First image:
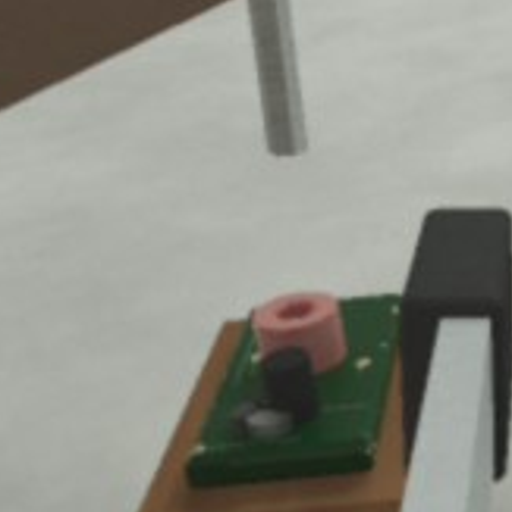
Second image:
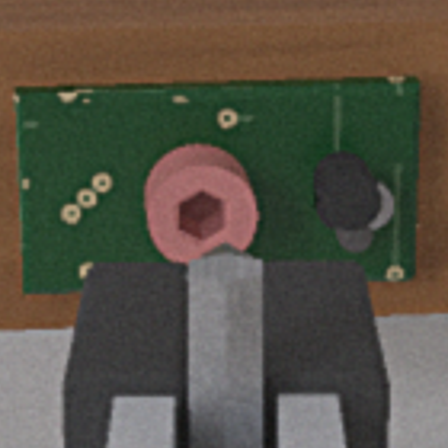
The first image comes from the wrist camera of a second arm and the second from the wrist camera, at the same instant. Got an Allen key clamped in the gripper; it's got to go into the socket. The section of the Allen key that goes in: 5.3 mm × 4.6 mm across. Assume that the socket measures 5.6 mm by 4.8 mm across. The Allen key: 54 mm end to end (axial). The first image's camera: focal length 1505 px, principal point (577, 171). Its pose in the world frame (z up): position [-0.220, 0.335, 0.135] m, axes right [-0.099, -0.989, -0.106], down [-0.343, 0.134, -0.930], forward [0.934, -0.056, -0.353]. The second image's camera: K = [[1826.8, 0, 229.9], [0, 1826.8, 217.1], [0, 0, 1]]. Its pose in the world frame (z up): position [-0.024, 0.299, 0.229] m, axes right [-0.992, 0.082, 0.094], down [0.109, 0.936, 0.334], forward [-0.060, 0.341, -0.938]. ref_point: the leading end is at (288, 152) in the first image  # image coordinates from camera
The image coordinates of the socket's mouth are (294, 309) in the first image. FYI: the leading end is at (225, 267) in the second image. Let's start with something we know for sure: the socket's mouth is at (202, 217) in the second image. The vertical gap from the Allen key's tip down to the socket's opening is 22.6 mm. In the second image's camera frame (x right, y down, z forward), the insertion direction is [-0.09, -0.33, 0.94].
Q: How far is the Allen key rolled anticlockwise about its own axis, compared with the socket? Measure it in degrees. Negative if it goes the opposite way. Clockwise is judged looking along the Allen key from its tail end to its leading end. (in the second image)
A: 0
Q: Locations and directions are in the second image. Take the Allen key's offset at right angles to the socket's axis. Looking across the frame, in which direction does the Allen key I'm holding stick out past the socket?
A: To the right.
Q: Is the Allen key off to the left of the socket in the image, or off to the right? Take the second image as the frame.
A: It's off to the right.
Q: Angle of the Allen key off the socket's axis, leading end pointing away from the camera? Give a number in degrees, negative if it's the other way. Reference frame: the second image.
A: 3
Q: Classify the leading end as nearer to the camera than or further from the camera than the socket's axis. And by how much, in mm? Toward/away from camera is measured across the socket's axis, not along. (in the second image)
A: nearer, 3 mm
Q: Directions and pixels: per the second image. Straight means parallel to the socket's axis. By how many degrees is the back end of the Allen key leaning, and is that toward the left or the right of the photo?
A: 5°, toward the left.
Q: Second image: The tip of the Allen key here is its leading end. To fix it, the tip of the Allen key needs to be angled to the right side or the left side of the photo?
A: It needs to be angled to the left side.
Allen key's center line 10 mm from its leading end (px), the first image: (278, 77)
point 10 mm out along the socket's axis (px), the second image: (211, 251)
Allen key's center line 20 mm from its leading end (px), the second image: (225, 348)
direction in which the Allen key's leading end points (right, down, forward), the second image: [0.00, -0.30, 0.95]
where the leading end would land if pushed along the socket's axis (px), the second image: (205, 189)
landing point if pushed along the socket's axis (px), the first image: (317, 308)
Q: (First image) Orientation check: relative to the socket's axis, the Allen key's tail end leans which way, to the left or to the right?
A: right
